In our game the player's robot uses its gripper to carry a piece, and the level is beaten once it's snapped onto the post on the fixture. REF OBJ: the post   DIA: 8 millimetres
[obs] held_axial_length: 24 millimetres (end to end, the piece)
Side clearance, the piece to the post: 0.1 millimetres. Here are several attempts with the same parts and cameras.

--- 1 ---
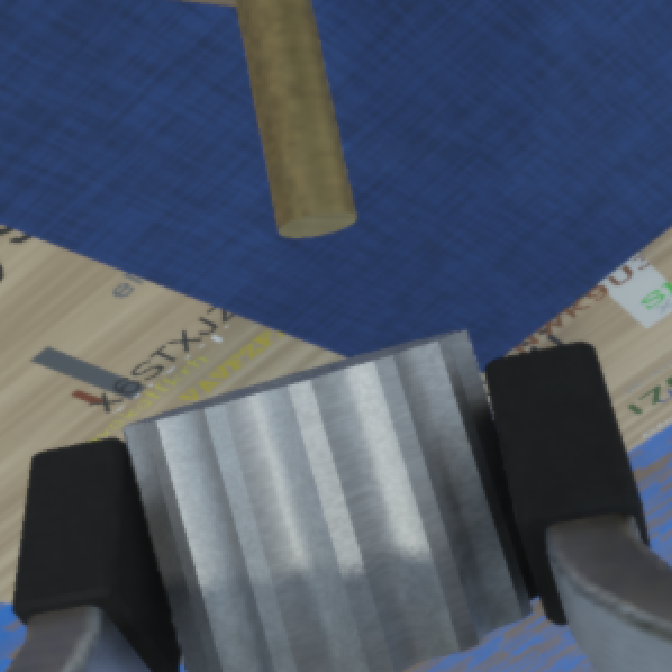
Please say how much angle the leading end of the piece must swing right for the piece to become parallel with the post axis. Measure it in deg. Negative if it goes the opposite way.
5

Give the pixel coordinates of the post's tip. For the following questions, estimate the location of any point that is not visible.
(317, 225)

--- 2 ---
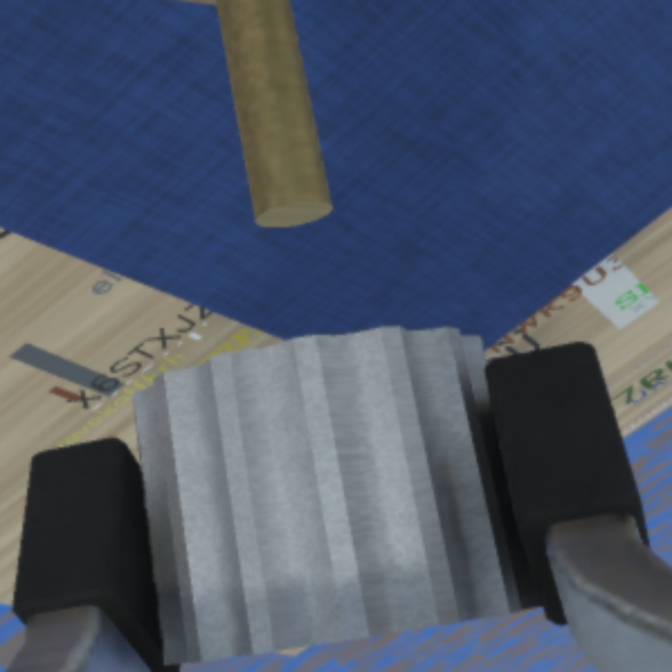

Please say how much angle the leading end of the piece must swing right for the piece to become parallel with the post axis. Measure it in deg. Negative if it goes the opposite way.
-1

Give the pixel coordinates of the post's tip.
(293, 214)

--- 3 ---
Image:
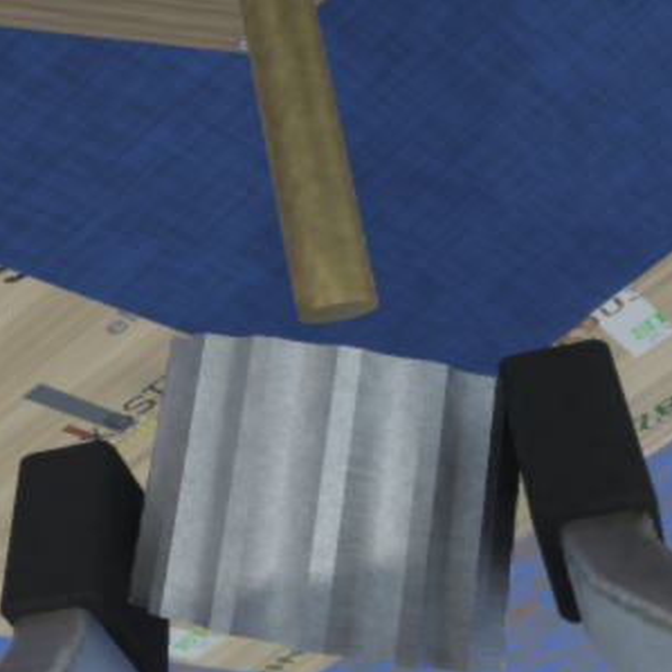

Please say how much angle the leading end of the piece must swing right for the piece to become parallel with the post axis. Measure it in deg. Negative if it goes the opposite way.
-19

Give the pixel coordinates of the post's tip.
(338, 312)

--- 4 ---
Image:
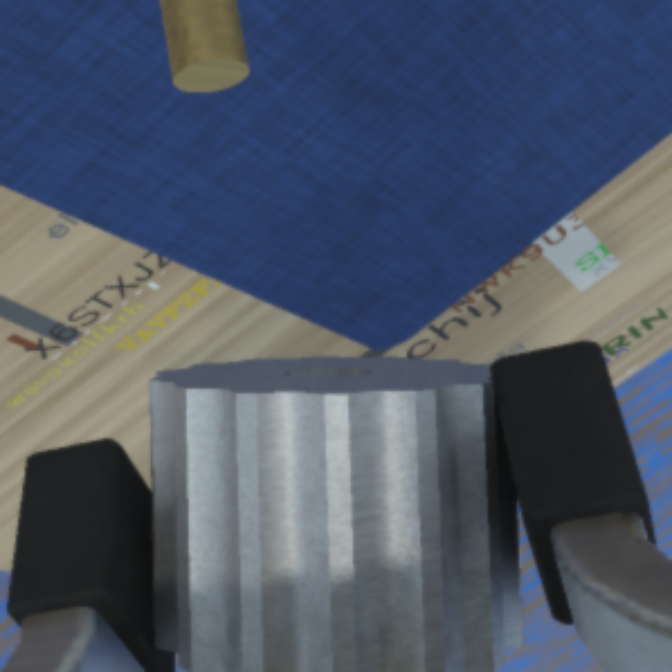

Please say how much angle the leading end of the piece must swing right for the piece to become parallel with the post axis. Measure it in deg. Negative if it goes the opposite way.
-9

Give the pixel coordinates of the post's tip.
(211, 76)

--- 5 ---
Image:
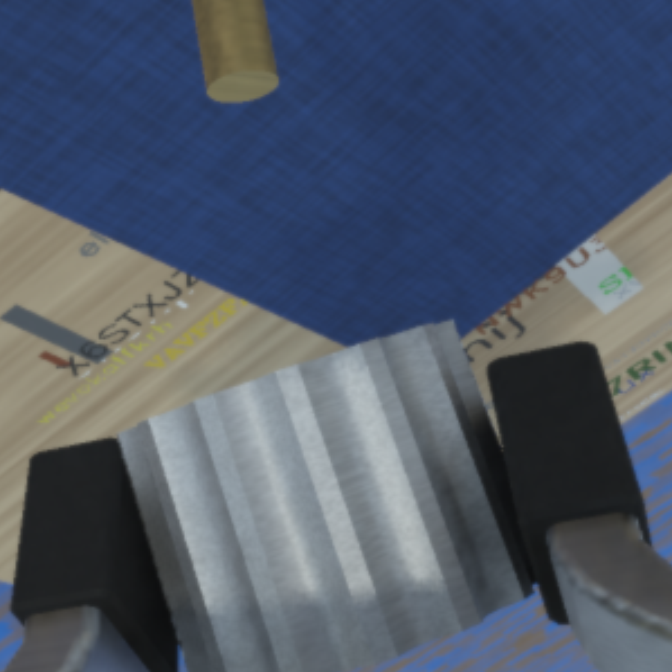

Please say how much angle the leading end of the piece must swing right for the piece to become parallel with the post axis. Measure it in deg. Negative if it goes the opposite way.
9

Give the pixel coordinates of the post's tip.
(242, 86)

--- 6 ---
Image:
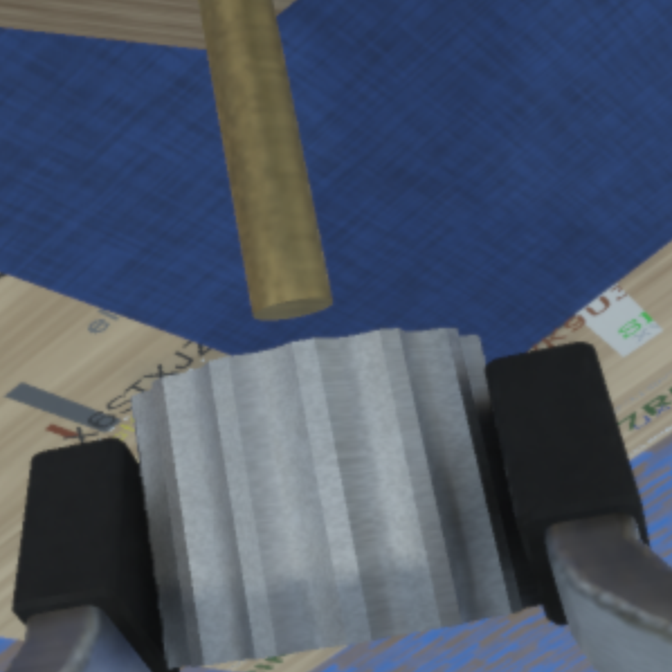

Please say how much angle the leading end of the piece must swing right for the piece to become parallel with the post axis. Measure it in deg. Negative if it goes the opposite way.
0

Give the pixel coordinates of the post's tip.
(292, 309)

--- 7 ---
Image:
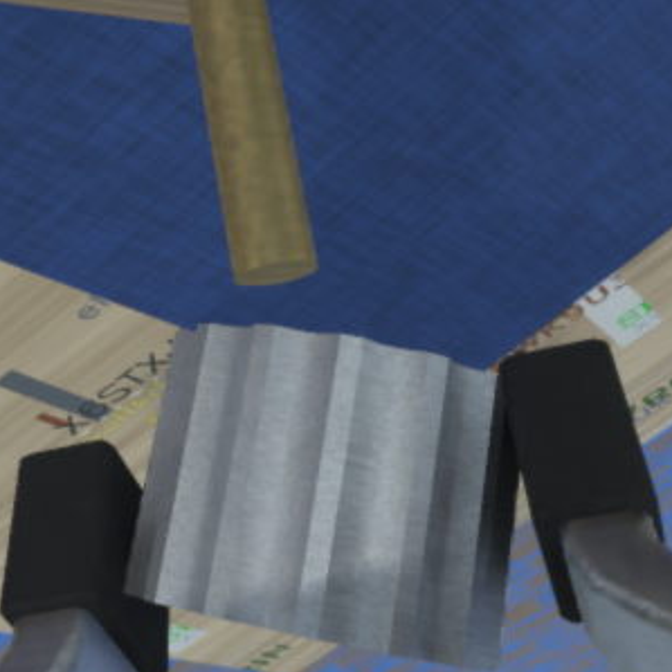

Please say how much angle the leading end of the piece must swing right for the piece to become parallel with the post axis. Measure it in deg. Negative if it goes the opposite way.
-20

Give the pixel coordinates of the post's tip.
(276, 273)

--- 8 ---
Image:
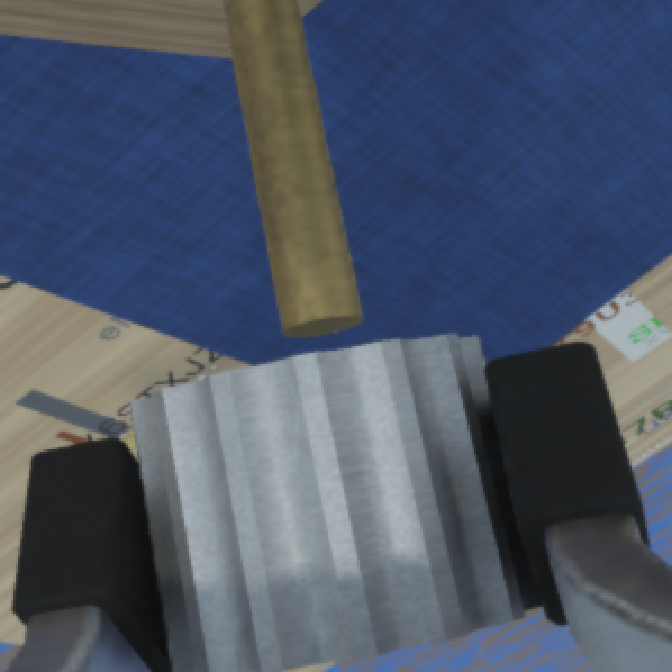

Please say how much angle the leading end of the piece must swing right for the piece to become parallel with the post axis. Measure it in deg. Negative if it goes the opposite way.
1

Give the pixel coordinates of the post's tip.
(323, 326)
